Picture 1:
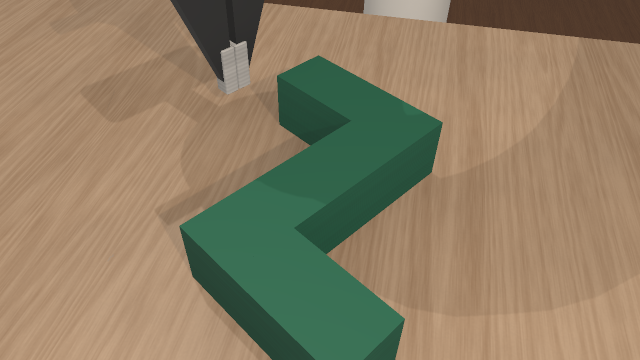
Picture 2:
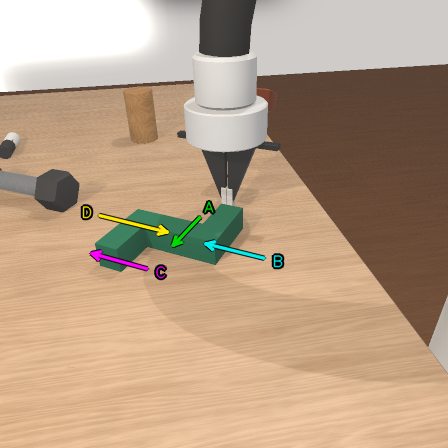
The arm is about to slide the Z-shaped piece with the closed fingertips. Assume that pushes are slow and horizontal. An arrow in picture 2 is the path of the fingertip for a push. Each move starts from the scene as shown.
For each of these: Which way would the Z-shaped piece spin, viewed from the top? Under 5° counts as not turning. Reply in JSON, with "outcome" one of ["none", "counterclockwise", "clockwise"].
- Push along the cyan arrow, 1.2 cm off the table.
{"outcome": "none"}
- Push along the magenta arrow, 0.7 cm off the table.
{"outcome": "clockwise"}
